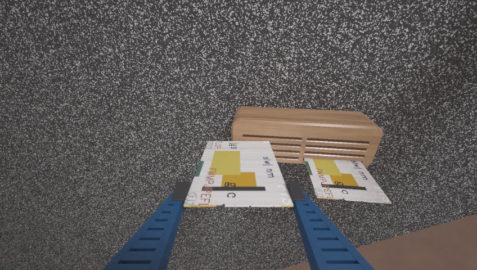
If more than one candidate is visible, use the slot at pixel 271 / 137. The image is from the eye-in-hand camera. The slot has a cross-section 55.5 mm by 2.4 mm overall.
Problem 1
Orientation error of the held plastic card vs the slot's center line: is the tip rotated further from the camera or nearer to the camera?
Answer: further
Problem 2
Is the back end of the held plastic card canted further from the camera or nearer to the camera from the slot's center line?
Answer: nearer
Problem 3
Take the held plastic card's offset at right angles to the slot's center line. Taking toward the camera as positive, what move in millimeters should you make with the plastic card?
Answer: -2.9 mm
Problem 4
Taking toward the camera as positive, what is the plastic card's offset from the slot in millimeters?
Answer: 2.9 mm
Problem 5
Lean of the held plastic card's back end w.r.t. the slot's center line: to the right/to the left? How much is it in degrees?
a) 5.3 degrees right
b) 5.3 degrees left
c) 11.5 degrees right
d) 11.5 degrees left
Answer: a
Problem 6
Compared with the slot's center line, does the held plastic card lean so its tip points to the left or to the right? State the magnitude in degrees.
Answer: left, 5.3 degrees
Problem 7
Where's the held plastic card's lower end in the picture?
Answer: (238, 141)
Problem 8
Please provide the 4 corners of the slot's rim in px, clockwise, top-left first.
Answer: (242, 134), (302, 138), (301, 140), (242, 137)
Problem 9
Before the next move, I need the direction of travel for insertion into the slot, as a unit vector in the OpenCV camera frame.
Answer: [0.09, -0.47, 0.88]
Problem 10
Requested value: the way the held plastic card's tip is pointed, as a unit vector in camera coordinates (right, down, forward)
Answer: [0.00, -0.34, 0.94]
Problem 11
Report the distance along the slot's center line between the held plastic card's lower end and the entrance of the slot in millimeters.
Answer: 14.7 mm
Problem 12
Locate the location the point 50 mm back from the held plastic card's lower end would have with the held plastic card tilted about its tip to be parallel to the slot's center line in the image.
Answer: (231, 178)
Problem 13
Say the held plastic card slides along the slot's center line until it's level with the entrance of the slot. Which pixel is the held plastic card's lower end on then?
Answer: (239, 133)
